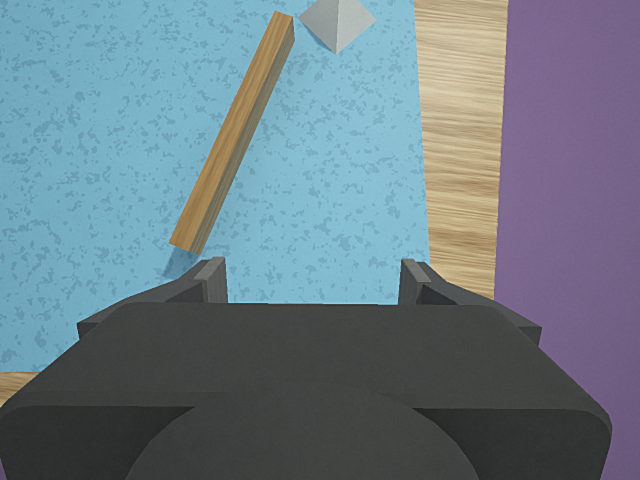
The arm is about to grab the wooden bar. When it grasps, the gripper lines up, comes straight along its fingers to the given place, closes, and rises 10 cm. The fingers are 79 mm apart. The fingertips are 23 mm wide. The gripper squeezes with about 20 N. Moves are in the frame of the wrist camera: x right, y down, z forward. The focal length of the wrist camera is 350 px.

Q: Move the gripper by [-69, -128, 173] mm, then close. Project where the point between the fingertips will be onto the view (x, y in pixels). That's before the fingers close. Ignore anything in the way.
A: [243, 126]

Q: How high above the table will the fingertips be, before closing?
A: 7 mm

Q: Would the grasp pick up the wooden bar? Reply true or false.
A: true

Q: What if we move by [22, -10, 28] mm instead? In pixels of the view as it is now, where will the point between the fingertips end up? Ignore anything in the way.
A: [355, 260]

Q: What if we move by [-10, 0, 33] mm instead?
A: [295, 276]

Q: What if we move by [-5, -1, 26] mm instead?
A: [304, 276]

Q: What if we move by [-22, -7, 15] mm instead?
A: [270, 266]
